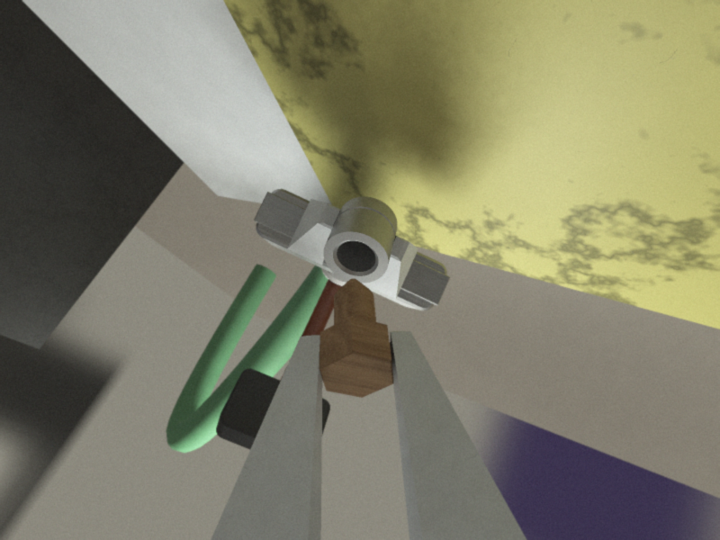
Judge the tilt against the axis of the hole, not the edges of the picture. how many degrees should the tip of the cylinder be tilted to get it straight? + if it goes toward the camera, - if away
+4°
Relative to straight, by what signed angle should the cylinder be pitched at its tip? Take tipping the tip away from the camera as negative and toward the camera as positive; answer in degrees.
+4°
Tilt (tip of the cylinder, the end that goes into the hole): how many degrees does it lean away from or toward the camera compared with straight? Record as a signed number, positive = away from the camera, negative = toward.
4°
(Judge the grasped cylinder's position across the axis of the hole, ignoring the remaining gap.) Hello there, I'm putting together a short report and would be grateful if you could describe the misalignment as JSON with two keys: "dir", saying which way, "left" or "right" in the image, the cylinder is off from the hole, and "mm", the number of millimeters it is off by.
{"dir": "right", "mm": 2.0}
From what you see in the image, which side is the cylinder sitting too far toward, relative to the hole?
The right
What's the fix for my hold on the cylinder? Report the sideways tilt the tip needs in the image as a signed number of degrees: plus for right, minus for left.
14°
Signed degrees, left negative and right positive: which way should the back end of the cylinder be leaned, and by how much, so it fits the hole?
-14°
